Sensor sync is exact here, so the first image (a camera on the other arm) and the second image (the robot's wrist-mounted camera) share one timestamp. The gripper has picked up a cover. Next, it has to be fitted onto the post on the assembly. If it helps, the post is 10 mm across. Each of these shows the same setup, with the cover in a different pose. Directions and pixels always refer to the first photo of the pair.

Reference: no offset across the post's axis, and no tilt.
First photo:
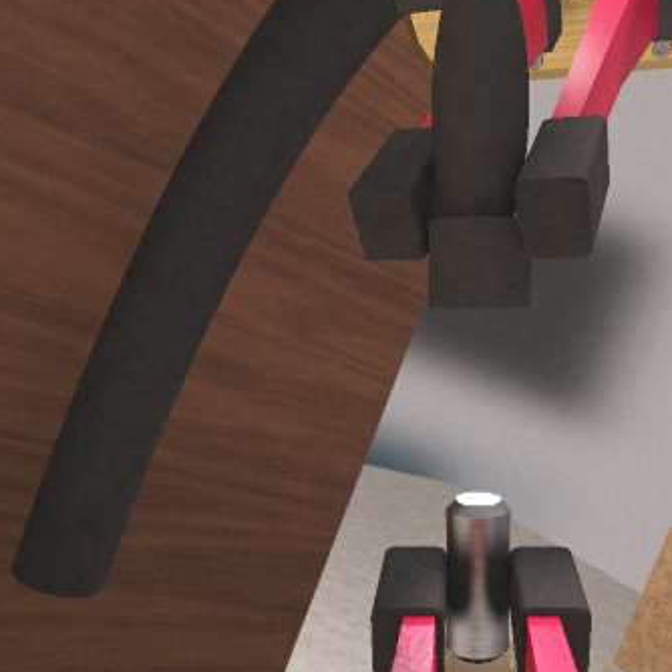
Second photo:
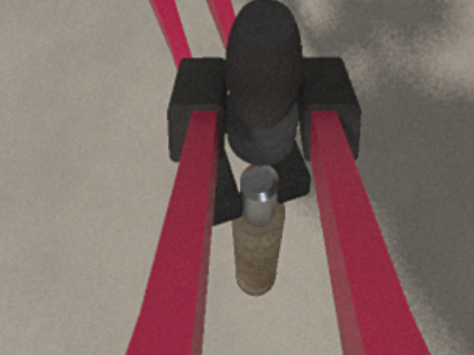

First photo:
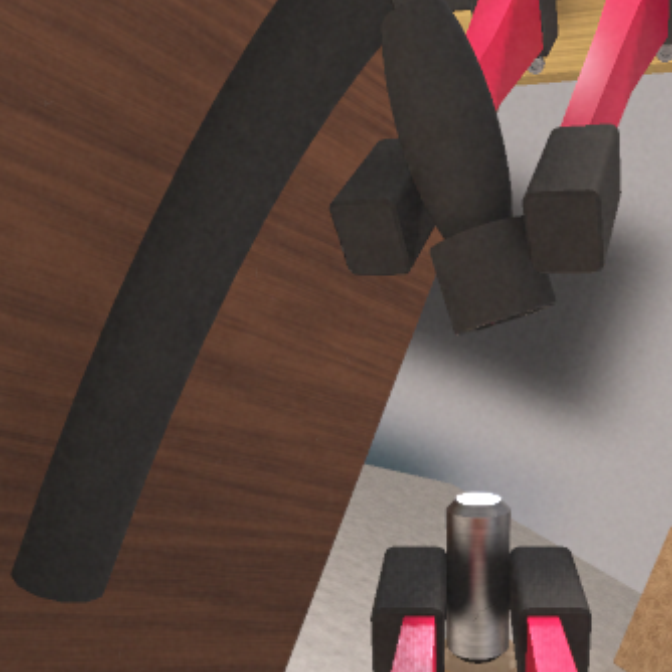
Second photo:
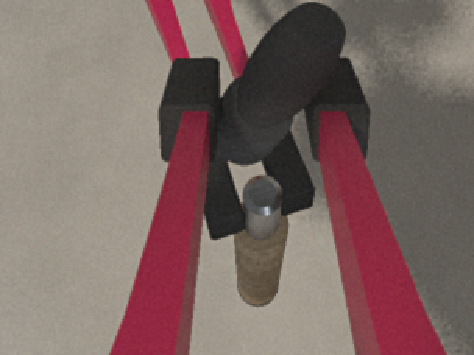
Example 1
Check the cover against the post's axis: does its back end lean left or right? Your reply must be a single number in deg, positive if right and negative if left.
-17.5
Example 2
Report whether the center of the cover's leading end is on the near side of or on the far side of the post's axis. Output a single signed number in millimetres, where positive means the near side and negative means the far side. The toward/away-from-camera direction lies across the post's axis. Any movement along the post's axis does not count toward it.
5.2
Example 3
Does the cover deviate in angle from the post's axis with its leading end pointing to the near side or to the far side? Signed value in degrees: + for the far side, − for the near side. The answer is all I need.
-4.6
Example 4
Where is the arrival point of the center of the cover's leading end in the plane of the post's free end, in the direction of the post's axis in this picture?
[503, 508]

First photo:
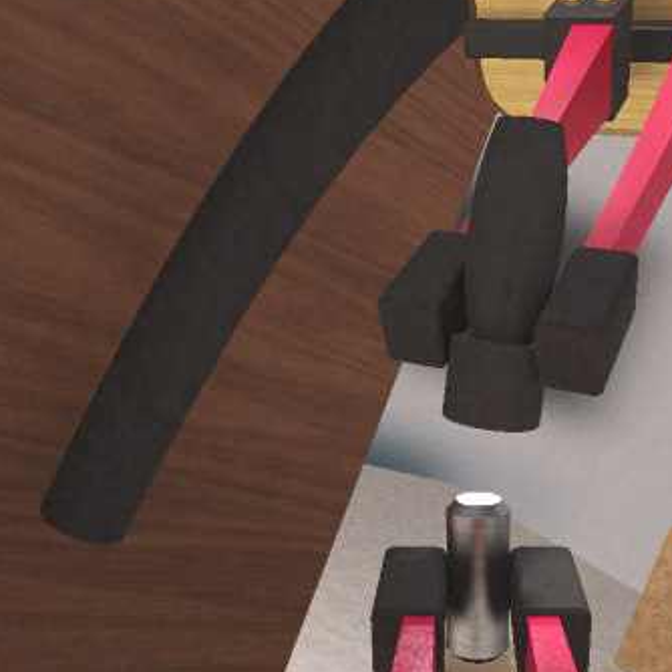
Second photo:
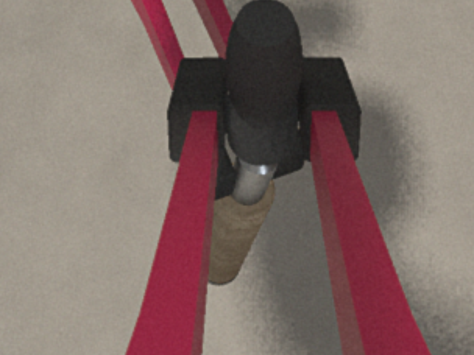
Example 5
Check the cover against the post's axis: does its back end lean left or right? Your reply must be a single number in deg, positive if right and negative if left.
7.0
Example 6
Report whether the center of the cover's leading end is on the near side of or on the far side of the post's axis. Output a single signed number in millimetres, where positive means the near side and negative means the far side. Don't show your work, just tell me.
-0.4
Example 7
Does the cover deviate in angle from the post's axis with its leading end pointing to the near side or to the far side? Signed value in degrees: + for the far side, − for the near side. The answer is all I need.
2.3
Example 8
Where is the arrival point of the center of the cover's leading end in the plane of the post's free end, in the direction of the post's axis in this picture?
[489, 498]

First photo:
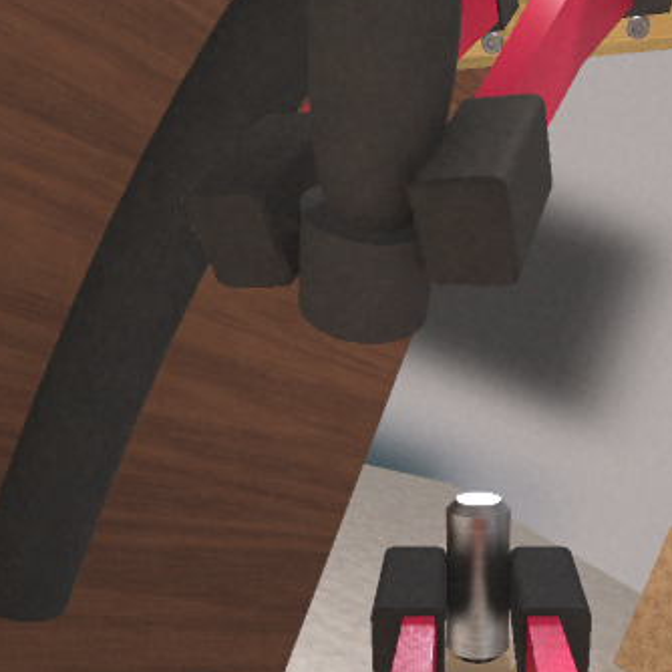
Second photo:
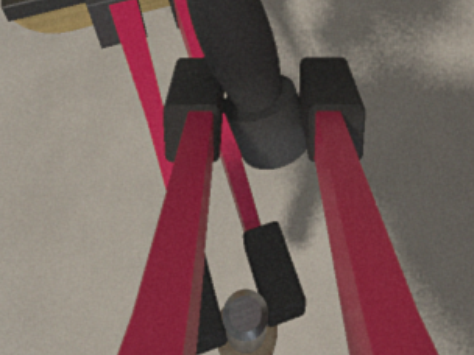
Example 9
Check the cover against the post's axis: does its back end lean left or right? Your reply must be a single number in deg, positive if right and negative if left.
7.5
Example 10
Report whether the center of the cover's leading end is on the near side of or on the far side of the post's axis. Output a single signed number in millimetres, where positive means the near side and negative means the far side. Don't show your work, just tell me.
22.0
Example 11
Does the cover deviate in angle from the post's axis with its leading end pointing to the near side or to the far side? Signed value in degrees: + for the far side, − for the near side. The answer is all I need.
31.7
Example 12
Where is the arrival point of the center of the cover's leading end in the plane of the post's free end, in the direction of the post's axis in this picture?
[369, 547]

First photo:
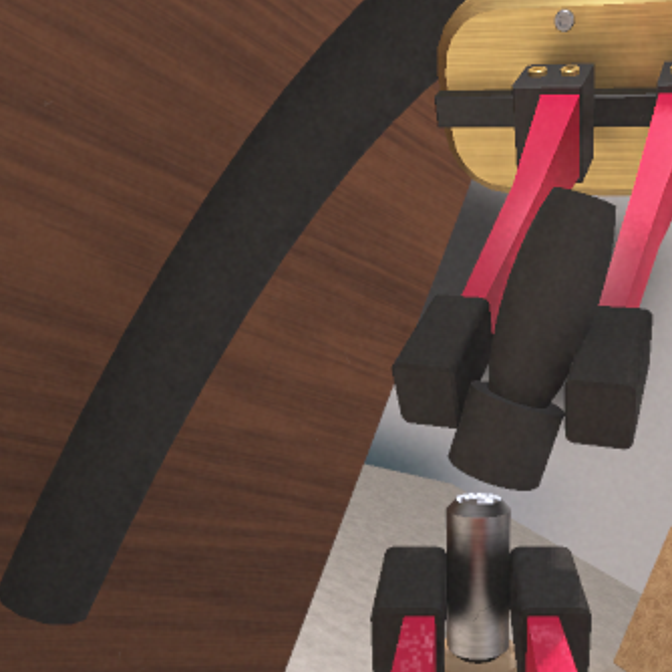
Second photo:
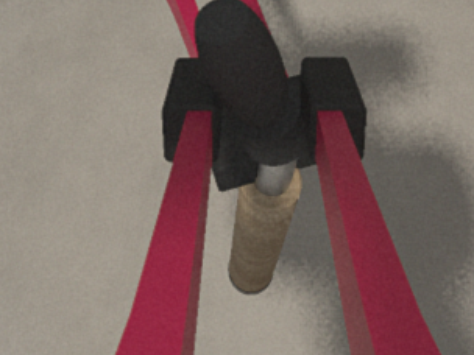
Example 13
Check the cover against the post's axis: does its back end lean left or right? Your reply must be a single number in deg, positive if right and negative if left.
17.2
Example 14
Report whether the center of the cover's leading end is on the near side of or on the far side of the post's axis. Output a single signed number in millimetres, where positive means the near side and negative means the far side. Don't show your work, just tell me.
-1.6
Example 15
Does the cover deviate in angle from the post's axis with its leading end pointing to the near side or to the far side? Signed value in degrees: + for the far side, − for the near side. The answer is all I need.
3.5
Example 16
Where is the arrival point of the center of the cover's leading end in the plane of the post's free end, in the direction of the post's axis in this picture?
[492, 496]

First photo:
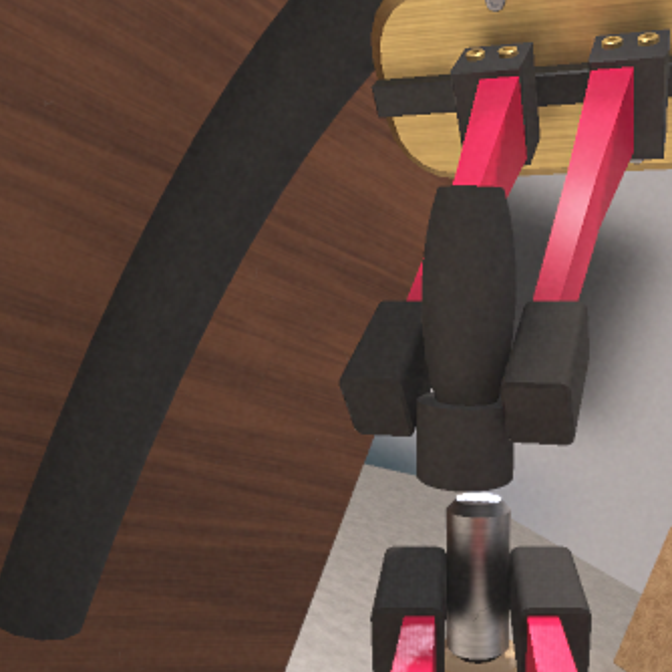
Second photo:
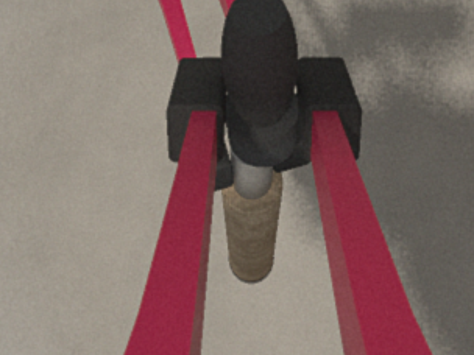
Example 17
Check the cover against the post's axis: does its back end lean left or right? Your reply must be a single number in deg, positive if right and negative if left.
1.1
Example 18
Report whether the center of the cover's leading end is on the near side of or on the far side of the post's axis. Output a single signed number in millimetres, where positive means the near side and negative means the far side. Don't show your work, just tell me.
-0.6
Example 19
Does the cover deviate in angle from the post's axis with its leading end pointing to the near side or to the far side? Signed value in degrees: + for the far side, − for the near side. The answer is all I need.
3.5
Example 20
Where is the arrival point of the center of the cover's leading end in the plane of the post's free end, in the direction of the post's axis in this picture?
[464, 497]
